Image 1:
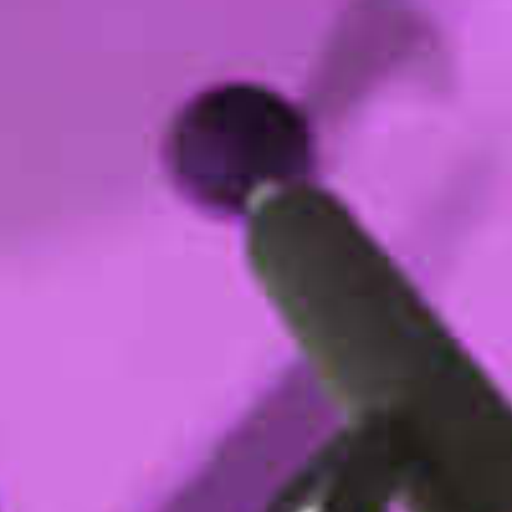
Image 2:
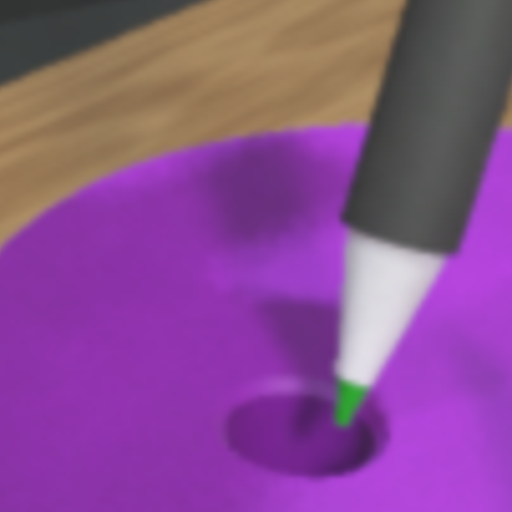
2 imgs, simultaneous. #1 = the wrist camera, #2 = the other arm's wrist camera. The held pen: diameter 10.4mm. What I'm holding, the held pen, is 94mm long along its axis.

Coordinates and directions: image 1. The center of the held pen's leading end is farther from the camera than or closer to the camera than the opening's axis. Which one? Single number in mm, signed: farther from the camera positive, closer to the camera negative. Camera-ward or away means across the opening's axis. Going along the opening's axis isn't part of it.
2.1

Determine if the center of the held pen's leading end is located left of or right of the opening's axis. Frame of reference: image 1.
Right

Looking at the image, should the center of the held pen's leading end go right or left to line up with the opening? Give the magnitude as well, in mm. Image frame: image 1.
Left, 2.6 mm

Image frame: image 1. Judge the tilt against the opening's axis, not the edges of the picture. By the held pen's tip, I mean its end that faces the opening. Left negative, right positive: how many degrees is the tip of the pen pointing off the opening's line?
-16°

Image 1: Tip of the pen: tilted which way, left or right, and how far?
16° to the left

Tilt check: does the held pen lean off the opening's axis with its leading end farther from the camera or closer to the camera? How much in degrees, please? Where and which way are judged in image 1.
Farther, 10 degrees

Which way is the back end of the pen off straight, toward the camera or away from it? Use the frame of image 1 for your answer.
Toward the camera, by 10°.

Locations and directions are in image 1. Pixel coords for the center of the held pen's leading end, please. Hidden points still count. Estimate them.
(261, 185)

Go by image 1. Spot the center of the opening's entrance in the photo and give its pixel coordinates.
(242, 153)

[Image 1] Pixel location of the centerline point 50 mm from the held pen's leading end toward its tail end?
(398, 374)

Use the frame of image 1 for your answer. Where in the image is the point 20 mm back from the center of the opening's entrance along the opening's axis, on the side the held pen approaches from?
(213, 235)

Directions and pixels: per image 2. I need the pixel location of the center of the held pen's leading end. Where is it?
(340, 423)

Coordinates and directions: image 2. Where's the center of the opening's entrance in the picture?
(301, 425)

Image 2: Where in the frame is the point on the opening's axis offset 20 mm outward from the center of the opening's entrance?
(331, 222)

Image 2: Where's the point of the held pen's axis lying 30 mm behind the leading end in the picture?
(445, 85)

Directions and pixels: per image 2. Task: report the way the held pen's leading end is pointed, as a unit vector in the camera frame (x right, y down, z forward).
[-0.25, 0.92, 0.30]

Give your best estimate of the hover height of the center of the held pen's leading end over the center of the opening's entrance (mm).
1.0 mm

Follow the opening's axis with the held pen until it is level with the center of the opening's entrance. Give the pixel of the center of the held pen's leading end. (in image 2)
(339, 433)

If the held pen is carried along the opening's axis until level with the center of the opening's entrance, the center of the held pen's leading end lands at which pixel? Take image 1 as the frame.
(262, 181)

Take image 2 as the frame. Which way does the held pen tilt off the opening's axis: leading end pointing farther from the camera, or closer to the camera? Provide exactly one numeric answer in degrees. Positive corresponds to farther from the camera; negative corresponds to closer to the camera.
-17

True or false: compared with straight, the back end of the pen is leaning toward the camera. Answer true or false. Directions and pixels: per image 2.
false
